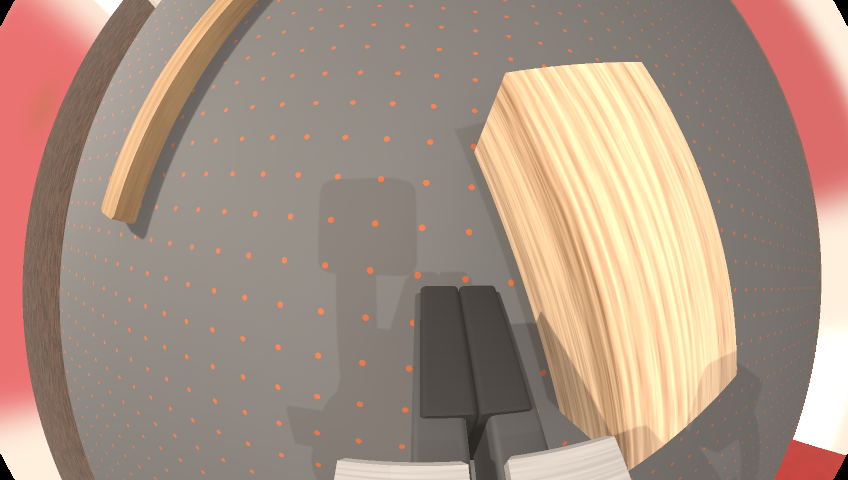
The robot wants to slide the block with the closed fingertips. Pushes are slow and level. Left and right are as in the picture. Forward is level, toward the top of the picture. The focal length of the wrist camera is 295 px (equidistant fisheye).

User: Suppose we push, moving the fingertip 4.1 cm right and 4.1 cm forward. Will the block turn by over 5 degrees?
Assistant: Yes.

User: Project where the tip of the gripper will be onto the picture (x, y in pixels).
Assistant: (571, 190)

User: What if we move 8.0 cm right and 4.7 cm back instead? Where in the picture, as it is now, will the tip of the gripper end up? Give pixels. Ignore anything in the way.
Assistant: (647, 416)

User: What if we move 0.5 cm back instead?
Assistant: (455, 336)
